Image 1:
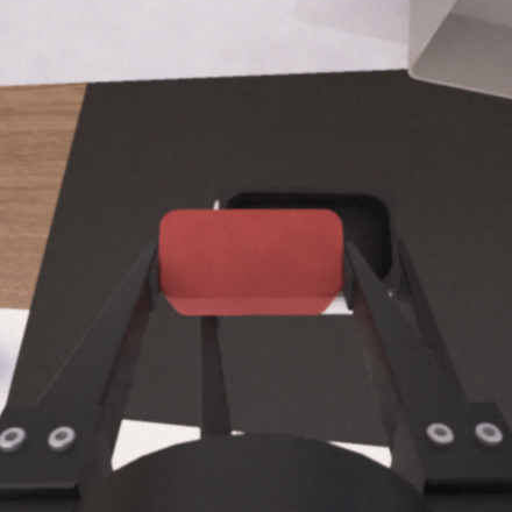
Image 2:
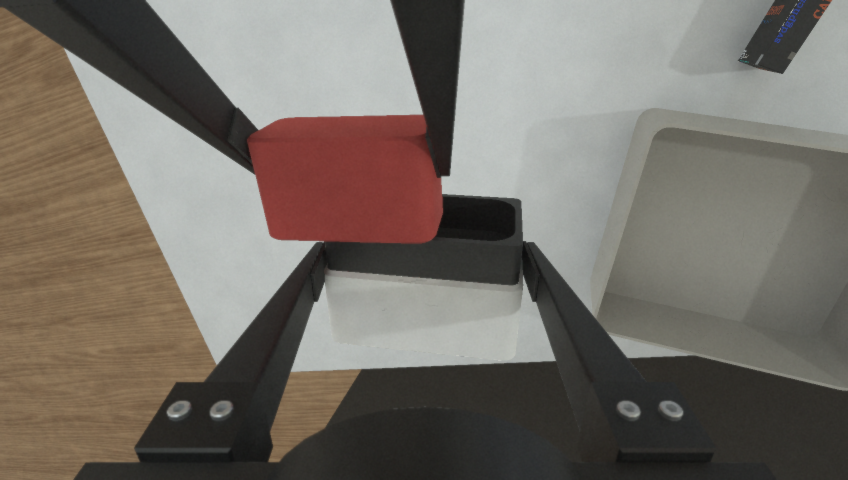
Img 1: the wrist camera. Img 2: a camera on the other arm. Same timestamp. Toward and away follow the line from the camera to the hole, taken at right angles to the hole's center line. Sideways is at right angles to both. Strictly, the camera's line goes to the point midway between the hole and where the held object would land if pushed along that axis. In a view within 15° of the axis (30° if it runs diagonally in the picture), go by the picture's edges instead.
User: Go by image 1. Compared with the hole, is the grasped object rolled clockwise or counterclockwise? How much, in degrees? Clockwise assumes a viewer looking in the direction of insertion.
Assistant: 0°
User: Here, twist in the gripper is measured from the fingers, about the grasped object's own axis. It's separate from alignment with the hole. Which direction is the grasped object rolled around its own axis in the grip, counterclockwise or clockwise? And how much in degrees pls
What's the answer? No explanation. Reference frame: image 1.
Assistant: 0°
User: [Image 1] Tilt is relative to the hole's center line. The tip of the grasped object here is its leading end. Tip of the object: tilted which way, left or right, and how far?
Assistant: 3° to the right
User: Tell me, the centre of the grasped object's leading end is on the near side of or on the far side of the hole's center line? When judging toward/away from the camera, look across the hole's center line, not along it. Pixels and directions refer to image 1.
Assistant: near side
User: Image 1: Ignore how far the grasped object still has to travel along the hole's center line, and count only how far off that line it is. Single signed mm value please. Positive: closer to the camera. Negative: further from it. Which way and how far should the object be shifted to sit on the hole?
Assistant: -21
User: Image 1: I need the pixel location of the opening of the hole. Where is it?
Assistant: (308, 236)
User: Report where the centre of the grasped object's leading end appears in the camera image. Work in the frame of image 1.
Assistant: (251, 276)
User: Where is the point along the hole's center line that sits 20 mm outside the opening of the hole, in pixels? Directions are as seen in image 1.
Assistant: (318, 218)
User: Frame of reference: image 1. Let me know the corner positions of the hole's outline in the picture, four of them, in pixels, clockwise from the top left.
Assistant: (224, 191), (388, 194), (394, 283), (223, 282)
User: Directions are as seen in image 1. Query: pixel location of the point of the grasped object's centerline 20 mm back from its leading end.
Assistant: (251, 261)
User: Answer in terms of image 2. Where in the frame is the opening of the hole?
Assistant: (428, 214)
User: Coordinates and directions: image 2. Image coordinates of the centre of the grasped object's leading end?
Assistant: (358, 224)
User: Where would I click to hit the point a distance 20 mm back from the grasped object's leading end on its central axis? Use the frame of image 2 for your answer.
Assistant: (350, 163)
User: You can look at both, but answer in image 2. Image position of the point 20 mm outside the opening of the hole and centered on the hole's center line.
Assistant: (428, 156)
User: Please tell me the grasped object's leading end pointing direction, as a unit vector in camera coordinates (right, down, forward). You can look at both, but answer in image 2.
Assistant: [0.06, 0.88, 0.47]
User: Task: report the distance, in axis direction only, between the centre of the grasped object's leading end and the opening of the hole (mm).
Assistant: 2
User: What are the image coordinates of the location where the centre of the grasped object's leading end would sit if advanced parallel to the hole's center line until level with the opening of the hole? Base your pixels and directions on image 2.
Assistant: (359, 229)
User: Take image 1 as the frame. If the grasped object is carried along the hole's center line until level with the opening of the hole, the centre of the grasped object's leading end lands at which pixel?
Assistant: (251, 277)
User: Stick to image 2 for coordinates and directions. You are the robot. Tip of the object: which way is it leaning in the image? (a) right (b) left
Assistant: a
